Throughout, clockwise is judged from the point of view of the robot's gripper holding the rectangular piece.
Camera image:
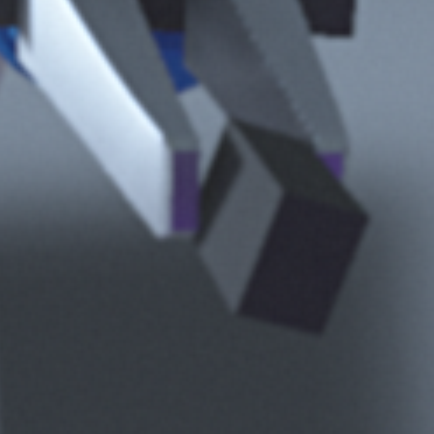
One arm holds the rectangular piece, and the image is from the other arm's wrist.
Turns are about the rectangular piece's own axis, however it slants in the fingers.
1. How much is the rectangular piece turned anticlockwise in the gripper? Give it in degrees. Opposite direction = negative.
17
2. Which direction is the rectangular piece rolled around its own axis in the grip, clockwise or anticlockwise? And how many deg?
17° anticlockwise
